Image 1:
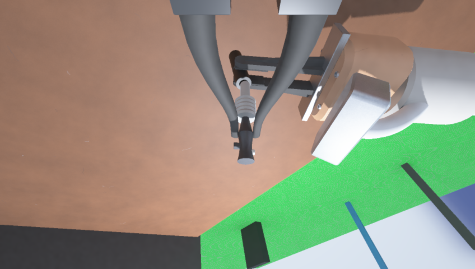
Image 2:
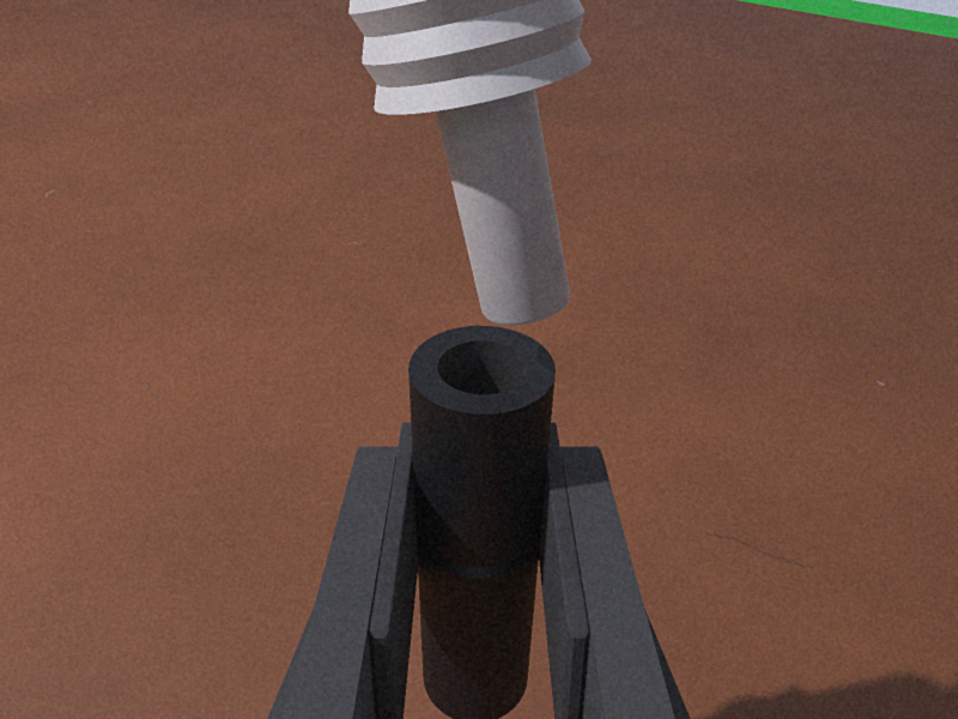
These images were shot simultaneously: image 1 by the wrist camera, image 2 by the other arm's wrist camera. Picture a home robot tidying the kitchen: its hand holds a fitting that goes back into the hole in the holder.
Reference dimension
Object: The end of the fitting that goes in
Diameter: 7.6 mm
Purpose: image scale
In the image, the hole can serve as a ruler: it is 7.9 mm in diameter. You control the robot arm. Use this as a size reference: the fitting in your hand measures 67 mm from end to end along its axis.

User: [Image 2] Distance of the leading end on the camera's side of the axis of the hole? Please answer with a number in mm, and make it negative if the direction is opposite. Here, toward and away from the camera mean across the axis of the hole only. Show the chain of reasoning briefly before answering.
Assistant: Image 2: leading end at (526, 305), hole at (482, 366)
Image 1: leading end at (245, 84), hole at (243, 83)
Let g be the gap along the axis, d the offset away from image 2's camera, and s the offset to the right in image 2
s ≈ 3.6 mm
In image 2 it looks 5.2 mm out along the axis: 0.8 g + 0.6 d - 0.02 s = 5.2
In image 1 it looks 0.9 mm across the axis (right is positive): -0.91 d + 0.41 s = 0.9
Solving: g = 6.1 mm, d = 0.6 mm
Answer: -0.6
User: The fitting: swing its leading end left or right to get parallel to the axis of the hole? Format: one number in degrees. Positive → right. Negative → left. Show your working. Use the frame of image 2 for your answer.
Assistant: Leading end at (526, 305)
20 mm back along its center line: (476, 59)
If it were straight, that would be at (540, 61)
The difference has a component of 64.7 px left
At about 14.07 px/mm, that's 64.7 / 14.07 = 4.6 mm
Its tail end leans asin(4.6 / 20) = 13° that way, so its leading end points right
Answer: -13
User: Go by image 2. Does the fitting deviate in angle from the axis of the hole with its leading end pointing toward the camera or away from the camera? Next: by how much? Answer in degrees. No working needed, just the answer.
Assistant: 8 deg toward
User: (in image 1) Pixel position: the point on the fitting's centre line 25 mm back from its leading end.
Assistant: (245, 109)
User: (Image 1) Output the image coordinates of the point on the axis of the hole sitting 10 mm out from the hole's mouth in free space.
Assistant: (245, 90)
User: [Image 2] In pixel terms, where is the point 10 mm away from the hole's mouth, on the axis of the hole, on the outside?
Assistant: (484, 267)
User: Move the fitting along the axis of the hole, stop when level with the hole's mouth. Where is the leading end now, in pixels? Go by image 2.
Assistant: (522, 364)
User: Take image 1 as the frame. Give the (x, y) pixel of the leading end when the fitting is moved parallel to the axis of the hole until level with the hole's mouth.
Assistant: (243, 79)
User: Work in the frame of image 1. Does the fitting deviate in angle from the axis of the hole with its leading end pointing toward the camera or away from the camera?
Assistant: toward
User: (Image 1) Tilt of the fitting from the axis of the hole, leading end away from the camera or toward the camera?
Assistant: toward
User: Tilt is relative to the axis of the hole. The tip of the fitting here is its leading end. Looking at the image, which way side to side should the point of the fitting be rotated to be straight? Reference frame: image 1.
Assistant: Left
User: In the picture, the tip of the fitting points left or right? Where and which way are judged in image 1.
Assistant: right
